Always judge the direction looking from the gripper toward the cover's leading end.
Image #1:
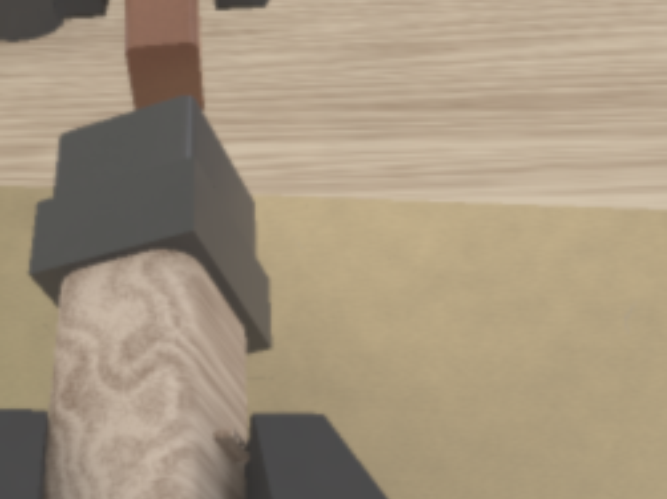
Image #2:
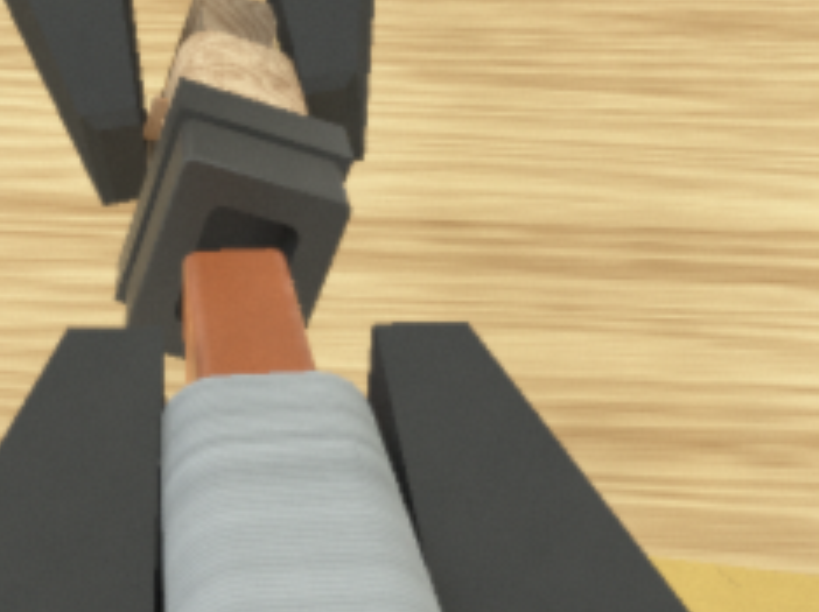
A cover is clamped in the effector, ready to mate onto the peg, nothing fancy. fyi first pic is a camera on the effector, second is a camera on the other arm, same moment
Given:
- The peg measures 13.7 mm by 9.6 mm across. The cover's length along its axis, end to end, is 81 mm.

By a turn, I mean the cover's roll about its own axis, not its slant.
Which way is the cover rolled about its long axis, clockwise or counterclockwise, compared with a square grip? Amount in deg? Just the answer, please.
Counterclockwise, 27.6°
